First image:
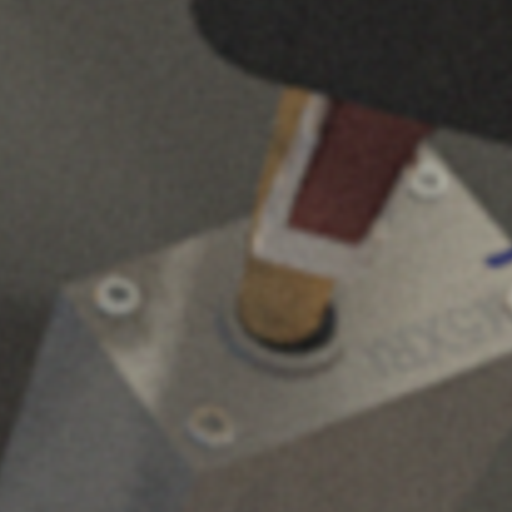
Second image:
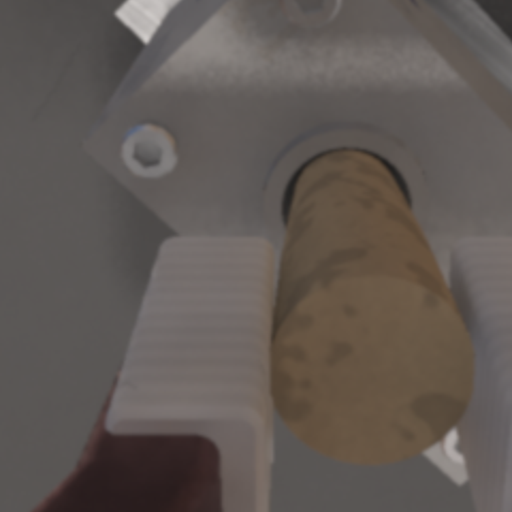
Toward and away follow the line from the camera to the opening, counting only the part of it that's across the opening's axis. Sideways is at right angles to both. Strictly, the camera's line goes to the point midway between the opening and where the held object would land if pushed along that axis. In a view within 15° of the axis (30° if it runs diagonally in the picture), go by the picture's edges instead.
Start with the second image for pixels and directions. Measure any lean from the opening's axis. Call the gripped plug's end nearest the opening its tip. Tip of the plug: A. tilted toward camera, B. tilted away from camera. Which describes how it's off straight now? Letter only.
B
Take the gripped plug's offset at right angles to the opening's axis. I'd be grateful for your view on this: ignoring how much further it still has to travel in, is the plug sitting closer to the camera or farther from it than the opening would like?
closer
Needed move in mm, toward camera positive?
-1.3 mm
